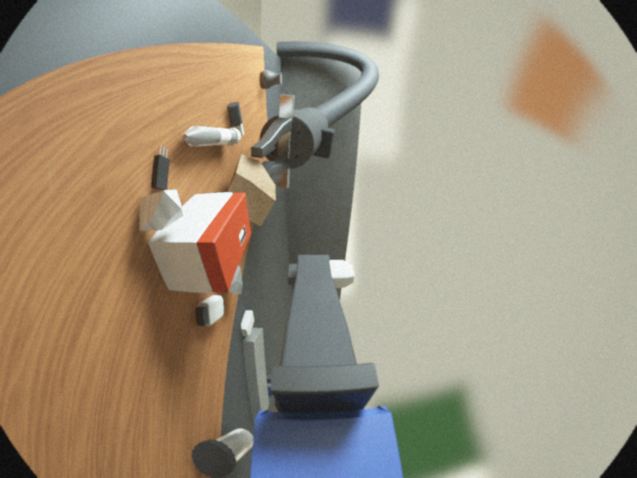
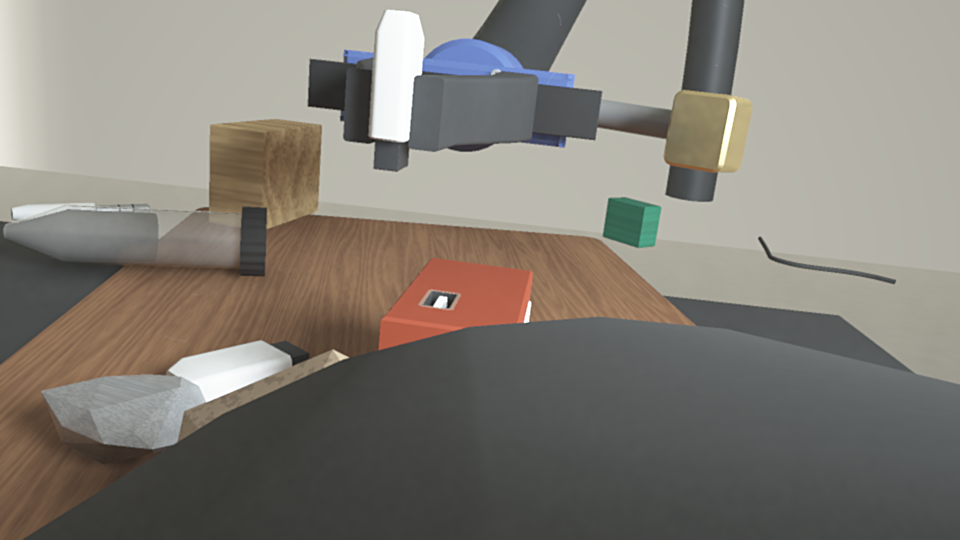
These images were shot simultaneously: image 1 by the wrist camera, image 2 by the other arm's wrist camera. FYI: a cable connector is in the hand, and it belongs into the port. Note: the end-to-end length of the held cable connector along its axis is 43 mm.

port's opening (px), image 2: (440, 299)
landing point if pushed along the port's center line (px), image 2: (383, 274)
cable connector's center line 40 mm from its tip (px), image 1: (347, 273)

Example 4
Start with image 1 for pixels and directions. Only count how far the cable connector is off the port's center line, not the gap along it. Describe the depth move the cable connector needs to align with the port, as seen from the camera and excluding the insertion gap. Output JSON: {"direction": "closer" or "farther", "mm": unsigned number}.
{"direction": "farther", "mm": 1.5}

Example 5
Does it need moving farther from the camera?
Yes.
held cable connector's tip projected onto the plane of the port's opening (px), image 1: (242, 273)

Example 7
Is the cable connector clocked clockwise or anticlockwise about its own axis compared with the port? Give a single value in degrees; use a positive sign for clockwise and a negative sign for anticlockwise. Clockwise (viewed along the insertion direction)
0
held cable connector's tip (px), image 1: (288, 274)
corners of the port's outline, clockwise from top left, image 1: (244, 225), (245, 234), (241, 245), (239, 235)
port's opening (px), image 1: (242, 235)

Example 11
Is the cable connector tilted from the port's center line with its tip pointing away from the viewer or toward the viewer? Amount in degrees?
0 deg
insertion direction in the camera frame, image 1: [-1.00, 0.00, -0.04]
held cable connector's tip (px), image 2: (391, 167)
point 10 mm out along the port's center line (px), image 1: (256, 235)
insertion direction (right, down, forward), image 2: [-0.10, 0.96, 0.26]
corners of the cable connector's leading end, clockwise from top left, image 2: (373, 169), (385, 163), (408, 166), (397, 172)
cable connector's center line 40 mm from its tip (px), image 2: (401, 24)
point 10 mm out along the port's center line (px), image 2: (443, 265)

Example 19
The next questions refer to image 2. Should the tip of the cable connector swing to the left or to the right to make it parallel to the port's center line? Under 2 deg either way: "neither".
neither

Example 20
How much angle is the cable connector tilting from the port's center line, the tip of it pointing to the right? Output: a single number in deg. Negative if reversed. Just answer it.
0
